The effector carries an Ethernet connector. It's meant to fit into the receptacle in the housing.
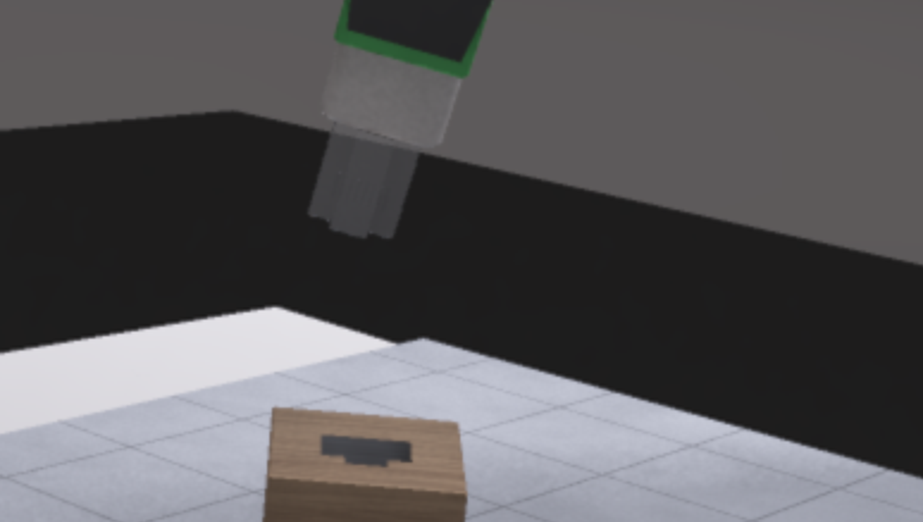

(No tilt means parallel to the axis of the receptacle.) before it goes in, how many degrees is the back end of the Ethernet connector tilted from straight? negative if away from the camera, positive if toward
+9.7°
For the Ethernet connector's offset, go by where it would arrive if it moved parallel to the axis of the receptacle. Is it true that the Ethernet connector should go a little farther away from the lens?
No
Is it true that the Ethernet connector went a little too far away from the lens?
Yes
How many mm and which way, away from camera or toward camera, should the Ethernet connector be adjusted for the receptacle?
7 mm toward the camera.
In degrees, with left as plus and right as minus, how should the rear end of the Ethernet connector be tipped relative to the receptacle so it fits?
+10.4°
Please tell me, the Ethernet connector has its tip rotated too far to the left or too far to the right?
Too far to the left.
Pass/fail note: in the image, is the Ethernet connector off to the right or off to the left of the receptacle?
Off to the left
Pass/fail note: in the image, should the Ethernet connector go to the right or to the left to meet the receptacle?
To the right
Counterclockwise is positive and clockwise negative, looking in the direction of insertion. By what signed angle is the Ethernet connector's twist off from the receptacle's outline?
-6.5°
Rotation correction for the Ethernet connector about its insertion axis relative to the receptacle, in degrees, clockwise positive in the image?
-6.5
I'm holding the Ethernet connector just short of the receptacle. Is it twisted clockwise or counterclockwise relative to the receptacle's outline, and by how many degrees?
Clockwise, 6.5 degrees.
